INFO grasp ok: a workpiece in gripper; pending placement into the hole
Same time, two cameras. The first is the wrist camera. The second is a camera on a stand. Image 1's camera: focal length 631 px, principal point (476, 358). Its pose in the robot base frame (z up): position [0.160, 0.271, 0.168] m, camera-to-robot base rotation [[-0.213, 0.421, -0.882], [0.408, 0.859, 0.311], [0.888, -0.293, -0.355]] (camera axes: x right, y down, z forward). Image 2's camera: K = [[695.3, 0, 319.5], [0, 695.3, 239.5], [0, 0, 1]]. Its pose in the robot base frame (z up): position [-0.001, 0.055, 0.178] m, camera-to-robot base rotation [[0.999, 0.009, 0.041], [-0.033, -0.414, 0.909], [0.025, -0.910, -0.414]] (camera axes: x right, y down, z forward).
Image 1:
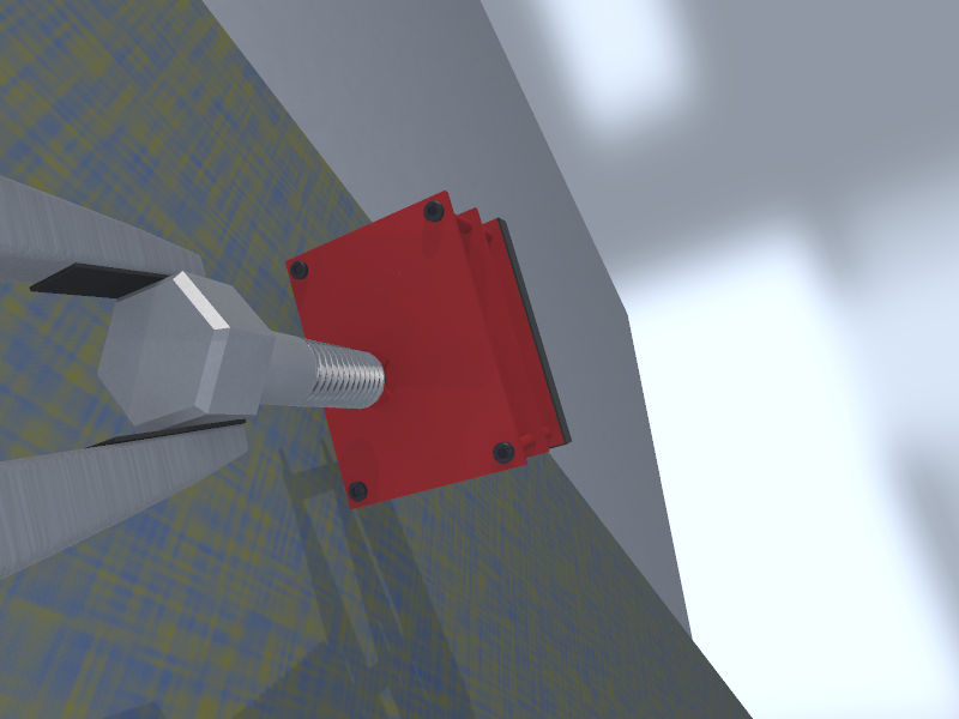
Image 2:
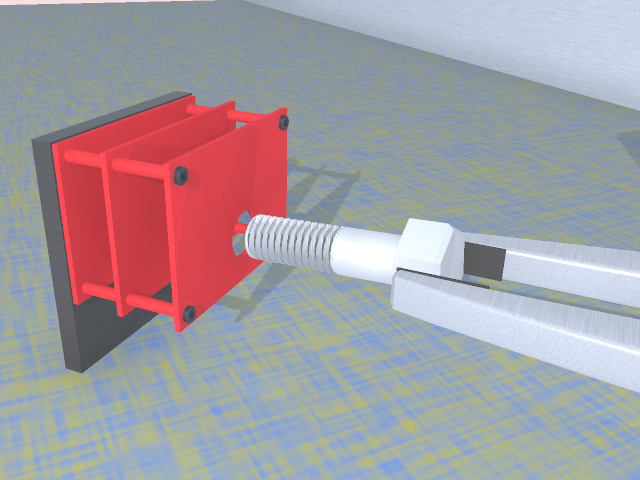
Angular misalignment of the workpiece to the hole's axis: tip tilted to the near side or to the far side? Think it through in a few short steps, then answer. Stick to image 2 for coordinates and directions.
If it were straight, the workpiece would be seen about 64° from end-on
It's seen about 57° from end-on
Its back end leans 64 - 57 = 7° to the near side, so its tip points to the far side
=> far side
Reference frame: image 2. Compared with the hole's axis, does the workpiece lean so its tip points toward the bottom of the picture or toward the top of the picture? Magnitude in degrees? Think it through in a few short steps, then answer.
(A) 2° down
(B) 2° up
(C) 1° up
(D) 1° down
Tip at (256, 236)
50 mm back along its center line: (362, 254)
If it were straight, that would be at (366, 259)
The difference has a component of 3.9 px toward the top of the picture
At about 2.5 px/mm, that's 3.9 / 2.5 = 1.6 mm
Its back end leans asin(1.6 / 50) = 2° that way, so its tip points toward the bottom of the picture
=> A
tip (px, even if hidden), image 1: (360, 380)
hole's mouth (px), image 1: (369, 379)
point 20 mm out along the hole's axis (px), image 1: (335, 382)
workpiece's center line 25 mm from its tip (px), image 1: (319, 374)
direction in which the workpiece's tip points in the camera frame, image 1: [0.32, 0.10, 0.94]
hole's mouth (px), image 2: (244, 233)
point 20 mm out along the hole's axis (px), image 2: (286, 242)
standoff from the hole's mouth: 6.0 mm
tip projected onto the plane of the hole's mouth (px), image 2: (244, 233)
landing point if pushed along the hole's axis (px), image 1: (369, 379)
